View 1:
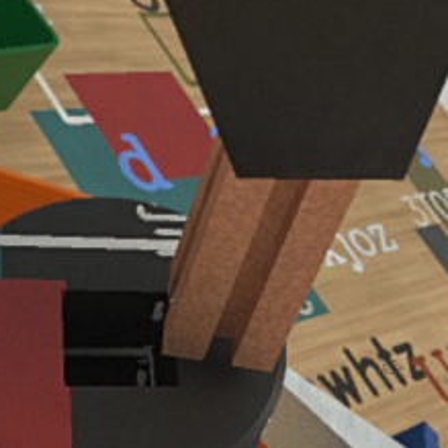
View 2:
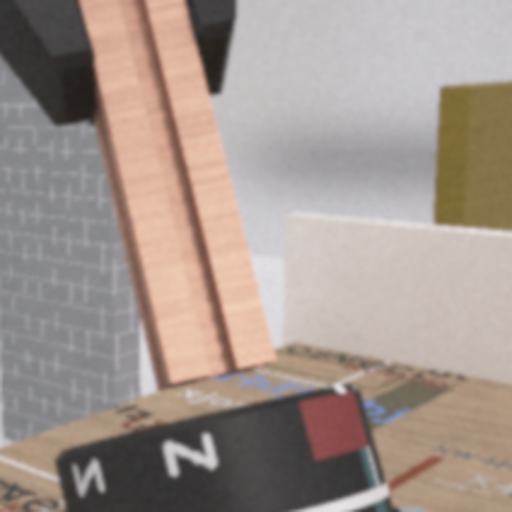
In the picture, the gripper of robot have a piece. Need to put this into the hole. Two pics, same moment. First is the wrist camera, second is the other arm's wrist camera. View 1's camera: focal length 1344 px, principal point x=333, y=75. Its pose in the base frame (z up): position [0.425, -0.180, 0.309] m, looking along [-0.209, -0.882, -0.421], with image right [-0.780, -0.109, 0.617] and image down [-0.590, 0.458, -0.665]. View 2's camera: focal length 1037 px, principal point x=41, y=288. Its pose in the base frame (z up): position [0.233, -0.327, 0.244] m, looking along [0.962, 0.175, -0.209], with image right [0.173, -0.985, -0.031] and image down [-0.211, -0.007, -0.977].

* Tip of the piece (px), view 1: x=220, y=316
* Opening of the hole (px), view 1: x=119, y=337
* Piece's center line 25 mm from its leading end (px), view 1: x=265, y=203
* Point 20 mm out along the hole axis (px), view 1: x=144, y=249
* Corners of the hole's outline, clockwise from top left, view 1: x=60, y=289, x=169, y=291, x=179, y=386, x=64, y=386
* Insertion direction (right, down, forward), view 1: [-0.27, 0.69, 0.68]
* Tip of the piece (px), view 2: x=214, y=376
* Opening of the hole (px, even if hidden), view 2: x=193, y=420
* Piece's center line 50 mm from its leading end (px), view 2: x=135, y=54
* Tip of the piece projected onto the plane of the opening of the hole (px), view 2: x=223, y=411
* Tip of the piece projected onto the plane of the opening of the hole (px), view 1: x=212, y=337
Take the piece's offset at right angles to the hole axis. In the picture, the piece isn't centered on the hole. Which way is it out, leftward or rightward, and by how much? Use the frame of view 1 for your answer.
Rightward, 12.2 mm
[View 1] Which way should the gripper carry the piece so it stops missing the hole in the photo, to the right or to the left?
It should carry it to the left.
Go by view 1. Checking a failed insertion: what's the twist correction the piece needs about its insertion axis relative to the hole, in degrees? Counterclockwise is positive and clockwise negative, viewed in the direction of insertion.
9.9°
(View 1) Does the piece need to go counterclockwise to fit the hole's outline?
Yes
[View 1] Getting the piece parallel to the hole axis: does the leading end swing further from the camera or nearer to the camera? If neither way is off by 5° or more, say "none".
none
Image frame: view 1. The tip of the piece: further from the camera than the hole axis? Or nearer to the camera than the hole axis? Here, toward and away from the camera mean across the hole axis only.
Further
